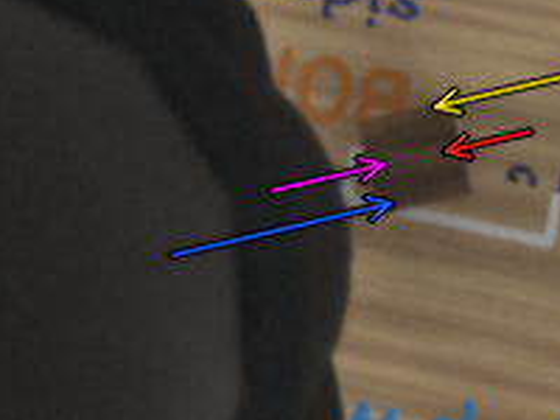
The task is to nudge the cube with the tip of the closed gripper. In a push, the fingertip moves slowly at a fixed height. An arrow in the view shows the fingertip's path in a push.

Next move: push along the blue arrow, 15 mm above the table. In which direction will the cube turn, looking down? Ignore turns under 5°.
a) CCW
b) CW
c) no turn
a

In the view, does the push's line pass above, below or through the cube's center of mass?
Below it

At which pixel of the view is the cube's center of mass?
(414, 158)

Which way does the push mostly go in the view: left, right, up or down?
right

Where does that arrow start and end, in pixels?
From (172, 255) to (390, 203)
